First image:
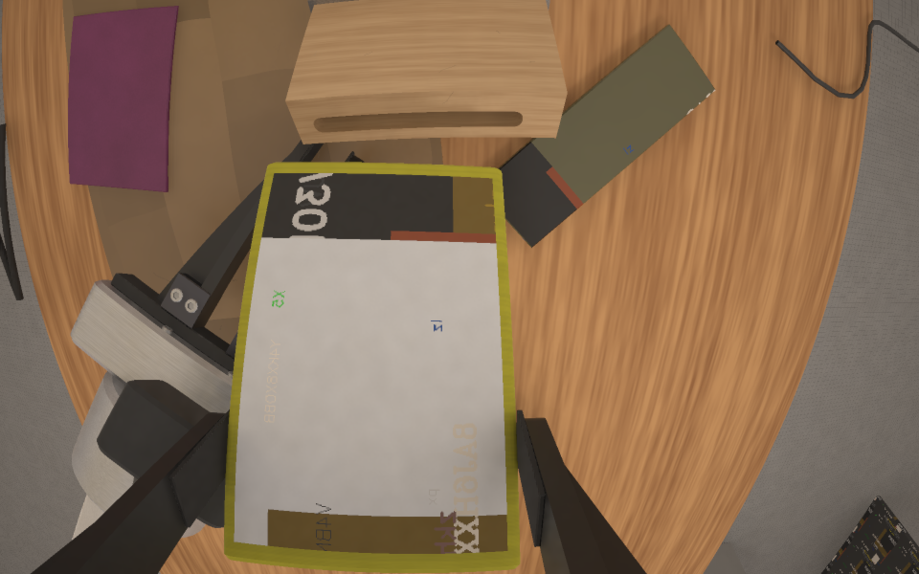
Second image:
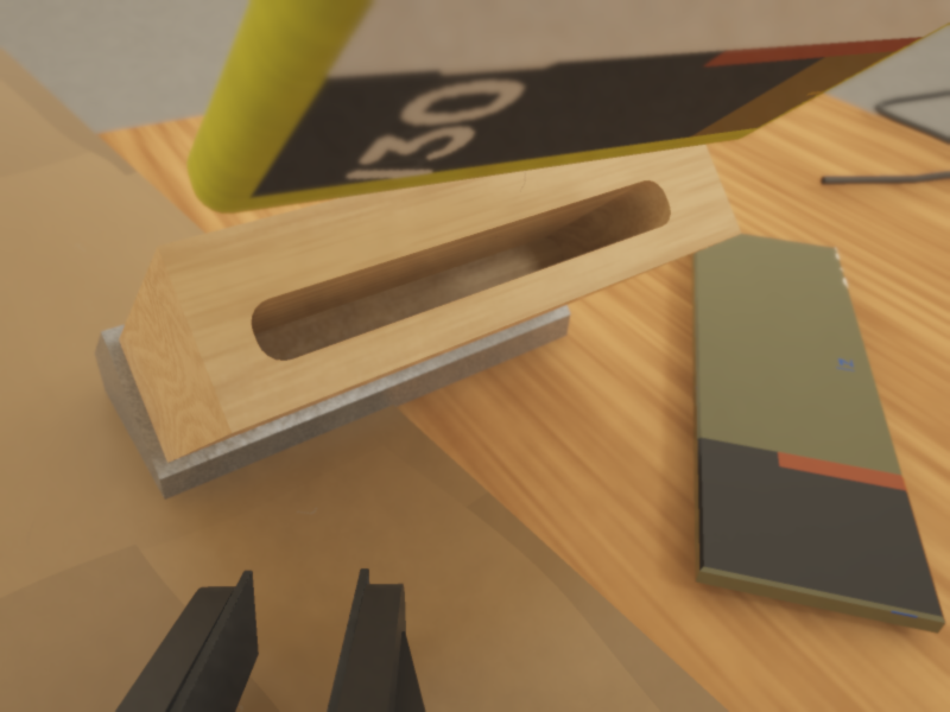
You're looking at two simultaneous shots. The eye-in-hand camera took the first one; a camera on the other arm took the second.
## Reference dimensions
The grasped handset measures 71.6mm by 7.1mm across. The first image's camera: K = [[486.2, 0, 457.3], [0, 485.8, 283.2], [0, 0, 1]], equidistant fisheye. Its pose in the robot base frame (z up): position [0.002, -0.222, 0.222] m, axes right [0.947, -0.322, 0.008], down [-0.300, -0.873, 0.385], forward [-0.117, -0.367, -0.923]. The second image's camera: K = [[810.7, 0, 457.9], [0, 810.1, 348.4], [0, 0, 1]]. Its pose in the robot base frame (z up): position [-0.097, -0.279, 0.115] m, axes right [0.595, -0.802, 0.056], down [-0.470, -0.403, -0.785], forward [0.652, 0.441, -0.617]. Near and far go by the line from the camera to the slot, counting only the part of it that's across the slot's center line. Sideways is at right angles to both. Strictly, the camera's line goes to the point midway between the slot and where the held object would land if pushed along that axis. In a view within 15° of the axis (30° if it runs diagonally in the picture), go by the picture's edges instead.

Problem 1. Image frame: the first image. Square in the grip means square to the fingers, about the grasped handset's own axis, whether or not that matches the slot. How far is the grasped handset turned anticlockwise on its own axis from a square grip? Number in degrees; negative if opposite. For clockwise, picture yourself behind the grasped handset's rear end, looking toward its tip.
-6
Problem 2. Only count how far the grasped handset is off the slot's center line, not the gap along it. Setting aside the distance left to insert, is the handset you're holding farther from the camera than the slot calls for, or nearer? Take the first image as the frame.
Nearer
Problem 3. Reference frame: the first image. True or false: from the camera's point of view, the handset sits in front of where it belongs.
True
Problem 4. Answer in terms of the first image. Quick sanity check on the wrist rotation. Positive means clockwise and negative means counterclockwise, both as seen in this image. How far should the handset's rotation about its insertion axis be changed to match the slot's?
-6°
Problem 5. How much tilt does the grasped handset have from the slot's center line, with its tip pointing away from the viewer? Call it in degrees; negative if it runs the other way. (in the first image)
0
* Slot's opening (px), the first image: [416, 120]
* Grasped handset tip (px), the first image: [383, 167]
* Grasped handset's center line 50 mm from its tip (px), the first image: [373, 327]
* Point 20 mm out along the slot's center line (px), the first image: [414, 166]
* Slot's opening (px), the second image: [492, 257]
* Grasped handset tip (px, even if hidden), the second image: [515, 144]
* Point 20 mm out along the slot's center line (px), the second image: [572, 211]
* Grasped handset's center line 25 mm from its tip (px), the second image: [669, 21]
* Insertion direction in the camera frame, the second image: [-0.45, 0.18, 0.88]
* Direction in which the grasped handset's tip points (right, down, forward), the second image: [-0.45, 0.18, 0.88]
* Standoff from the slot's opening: 26 mm
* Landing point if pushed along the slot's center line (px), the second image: [420, 220]
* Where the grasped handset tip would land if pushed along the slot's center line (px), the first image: [388, 105]
